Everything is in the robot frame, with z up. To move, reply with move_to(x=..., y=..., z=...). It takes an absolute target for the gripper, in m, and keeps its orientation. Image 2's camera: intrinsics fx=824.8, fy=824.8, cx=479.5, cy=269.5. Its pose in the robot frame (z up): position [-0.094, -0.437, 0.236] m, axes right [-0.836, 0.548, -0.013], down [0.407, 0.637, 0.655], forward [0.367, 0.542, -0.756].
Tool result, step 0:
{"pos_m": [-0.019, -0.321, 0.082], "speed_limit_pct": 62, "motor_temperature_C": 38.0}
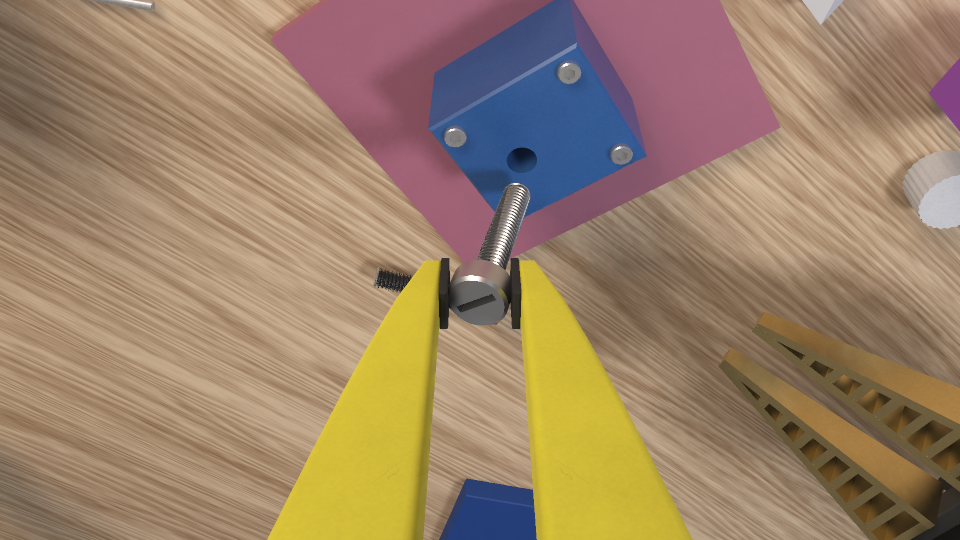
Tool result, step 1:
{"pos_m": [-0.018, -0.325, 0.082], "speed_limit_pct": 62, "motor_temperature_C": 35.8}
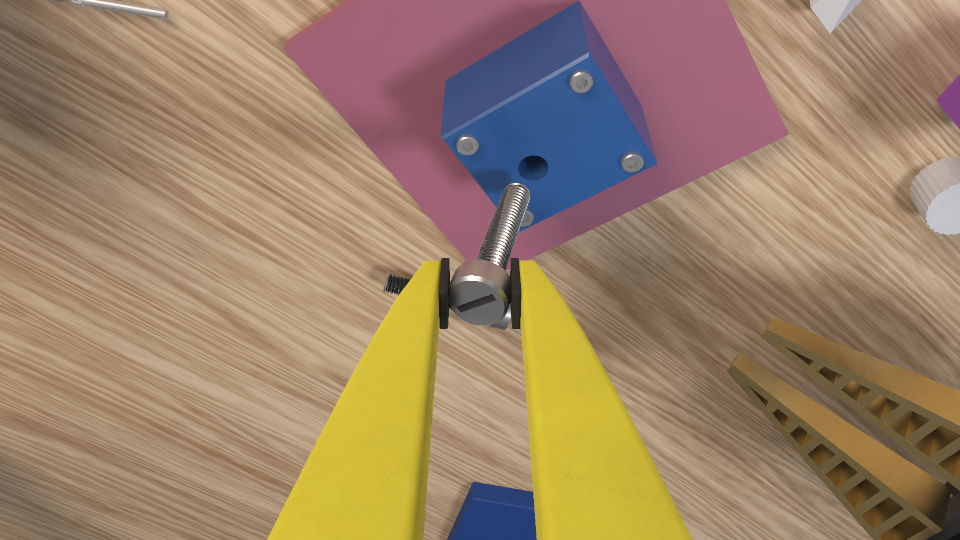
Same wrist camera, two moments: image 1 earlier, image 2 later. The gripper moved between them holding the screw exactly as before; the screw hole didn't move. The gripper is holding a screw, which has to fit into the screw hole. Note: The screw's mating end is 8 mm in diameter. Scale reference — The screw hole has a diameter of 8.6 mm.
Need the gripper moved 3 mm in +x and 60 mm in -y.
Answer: move_to(x=-0.015, y=-0.385, z=0.082)
